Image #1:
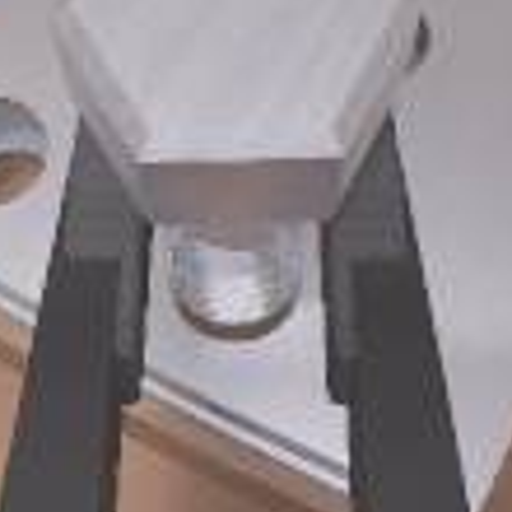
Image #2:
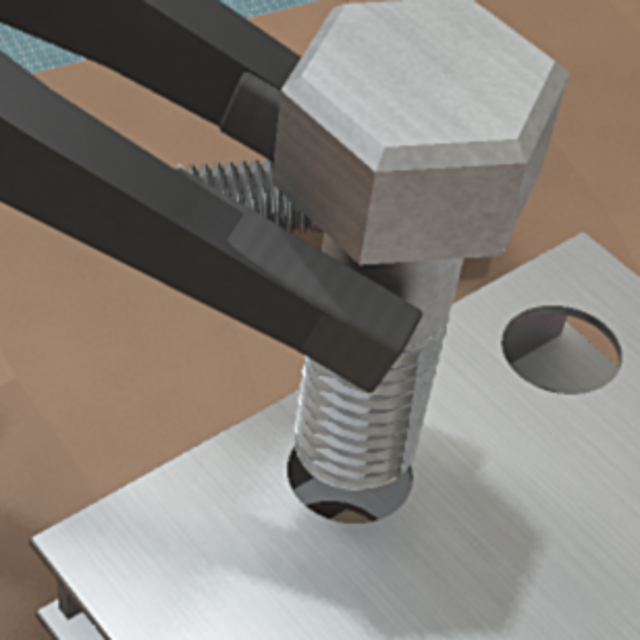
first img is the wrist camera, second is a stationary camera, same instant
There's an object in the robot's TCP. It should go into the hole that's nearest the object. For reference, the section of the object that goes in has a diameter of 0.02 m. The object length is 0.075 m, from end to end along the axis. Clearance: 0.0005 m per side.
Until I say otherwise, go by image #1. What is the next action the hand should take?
It's lined up and straight, so guide it straight in.
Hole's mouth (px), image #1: [235, 280]
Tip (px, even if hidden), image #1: [235, 266]
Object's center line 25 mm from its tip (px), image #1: [235, 205]
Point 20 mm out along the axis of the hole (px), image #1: [235, 237]
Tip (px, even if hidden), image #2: [353, 445]
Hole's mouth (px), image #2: [349, 472]
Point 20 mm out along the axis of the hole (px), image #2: [364, 395]
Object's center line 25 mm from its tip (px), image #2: [374, 342]
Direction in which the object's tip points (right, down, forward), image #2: [0.02, 0.59, 0.81]
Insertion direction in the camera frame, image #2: [0.02, 0.59, 0.81]
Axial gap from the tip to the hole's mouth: 7.3 mm
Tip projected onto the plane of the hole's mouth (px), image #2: [348, 472]
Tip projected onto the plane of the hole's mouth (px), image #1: [235, 281]
